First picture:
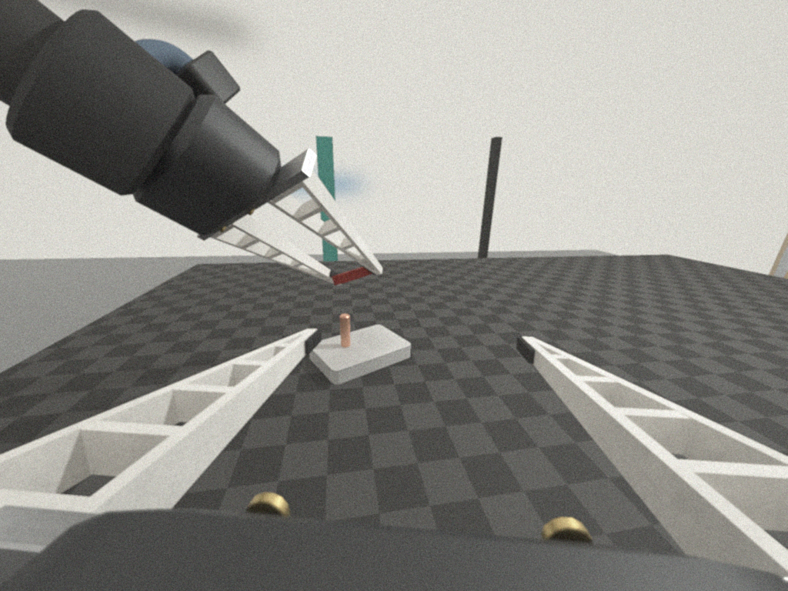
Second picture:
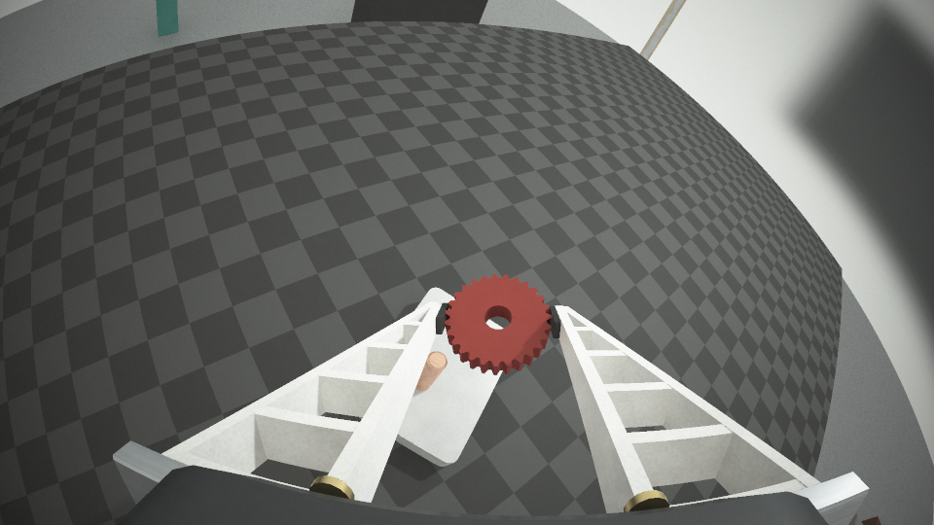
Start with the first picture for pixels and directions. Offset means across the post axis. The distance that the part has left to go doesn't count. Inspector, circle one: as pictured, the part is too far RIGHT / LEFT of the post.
Right
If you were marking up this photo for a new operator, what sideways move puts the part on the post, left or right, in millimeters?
Left, 10.2 mm
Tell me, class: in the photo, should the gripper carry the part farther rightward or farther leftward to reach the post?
It should carry it farther leftward.
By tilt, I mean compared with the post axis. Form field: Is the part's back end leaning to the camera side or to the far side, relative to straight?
The back end leans 14° to the far side.
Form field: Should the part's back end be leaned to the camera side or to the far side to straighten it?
The back end should be leaned 14° to the camera side.
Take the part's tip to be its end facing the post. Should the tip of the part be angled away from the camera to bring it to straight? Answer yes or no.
yes
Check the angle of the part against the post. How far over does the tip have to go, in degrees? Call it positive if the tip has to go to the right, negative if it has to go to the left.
-16°
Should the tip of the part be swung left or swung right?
It should be swung left.
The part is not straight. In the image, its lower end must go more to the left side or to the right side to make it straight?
left
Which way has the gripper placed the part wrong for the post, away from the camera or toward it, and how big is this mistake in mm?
Toward the camera, 7.5 mm.
